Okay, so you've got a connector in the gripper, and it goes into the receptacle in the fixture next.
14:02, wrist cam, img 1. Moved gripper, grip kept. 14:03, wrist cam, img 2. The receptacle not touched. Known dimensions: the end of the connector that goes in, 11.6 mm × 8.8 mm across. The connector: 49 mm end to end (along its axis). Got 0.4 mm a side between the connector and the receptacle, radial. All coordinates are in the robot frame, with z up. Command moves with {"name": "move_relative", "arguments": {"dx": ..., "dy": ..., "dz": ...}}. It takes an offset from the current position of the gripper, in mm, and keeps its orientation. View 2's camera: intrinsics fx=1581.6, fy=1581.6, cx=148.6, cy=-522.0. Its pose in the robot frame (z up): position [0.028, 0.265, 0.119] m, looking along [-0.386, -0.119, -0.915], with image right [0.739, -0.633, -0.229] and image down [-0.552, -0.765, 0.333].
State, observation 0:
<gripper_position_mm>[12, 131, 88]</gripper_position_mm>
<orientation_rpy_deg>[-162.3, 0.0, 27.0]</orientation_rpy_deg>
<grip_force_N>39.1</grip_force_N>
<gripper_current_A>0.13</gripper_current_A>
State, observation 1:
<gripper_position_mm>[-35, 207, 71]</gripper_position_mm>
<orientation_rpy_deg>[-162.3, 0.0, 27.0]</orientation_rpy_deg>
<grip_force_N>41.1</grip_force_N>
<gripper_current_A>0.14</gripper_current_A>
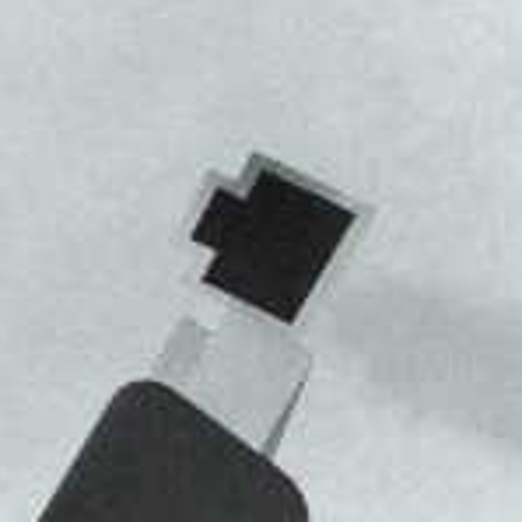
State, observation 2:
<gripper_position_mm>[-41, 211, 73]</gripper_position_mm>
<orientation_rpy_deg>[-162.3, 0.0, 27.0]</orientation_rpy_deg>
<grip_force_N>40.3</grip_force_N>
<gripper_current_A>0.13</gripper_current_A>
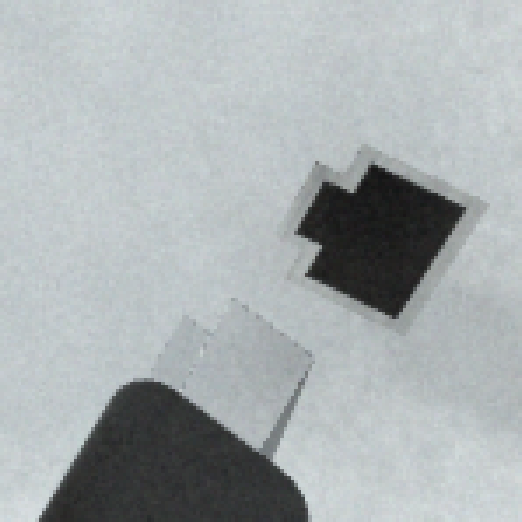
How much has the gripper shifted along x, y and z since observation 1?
[-6, 4, 2]
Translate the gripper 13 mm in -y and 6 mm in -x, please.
{"name": "move_relative", "arguments": {"dx": -6, "dy": -13, "dz": 0}}
